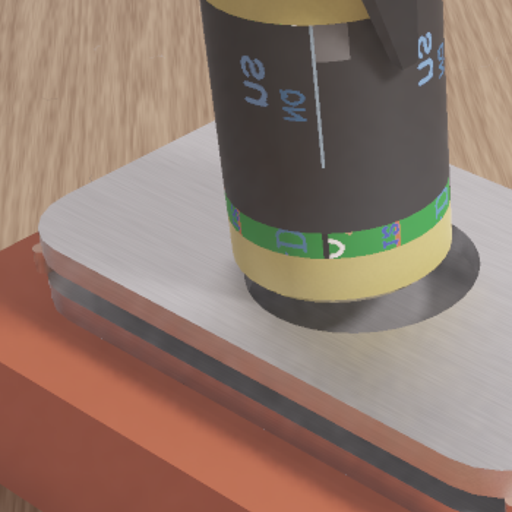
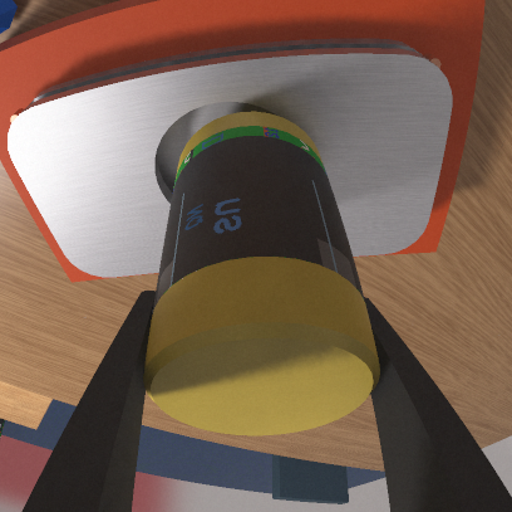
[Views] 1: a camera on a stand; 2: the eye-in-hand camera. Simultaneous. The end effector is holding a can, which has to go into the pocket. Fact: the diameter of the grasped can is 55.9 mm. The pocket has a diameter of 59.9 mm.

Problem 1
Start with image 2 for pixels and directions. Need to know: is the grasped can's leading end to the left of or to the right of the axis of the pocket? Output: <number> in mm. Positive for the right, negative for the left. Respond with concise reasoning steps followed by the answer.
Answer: Leading end at (250, 174), pocket at (230, 171)
Gap along the axis ≈ 2.4 mm
Pushed straight in, it lands at (250, 171)
Its miss has a component of 19.6 px to the right
Scale that way ≈ 2.55 px/mm
Offset = 19.6 / 2.55 = 7.7 mm
Final answer: +7.7
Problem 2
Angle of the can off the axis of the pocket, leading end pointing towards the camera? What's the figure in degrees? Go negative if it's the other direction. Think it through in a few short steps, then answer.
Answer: If it were straight, the can would be seen about 33° from end-on
It's seen about 33° from end-on
Its back end leans 33 - 33 = 0°
Final answer: 0
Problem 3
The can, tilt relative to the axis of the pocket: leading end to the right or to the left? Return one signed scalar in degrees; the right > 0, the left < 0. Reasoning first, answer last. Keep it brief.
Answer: Leading end at (250, 174)
50 mm back along its center line: (256, 268)
If it were straight, that would be at (256, 268)
The difference has a component of 0.8 px to the right
At about 3.38 px/mm, that's 0.8 / 3.38 = 0.2 mm
Its back end leans asin(0.2 / 50) = 0° that way
Final answer: 0
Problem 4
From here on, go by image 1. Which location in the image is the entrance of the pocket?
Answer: (362, 266)
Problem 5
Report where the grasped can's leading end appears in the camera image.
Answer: (343, 246)
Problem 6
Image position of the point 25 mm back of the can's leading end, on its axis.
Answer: (335, 159)
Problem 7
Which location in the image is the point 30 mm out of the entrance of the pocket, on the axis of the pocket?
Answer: (354, 161)
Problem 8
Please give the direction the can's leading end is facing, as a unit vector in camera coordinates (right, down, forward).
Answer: [0.02, 0.79, 0.61]
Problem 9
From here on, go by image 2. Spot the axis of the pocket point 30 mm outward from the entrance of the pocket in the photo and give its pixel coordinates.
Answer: (230, 219)
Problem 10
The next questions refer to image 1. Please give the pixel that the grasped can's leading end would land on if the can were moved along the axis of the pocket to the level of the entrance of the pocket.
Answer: (343, 254)
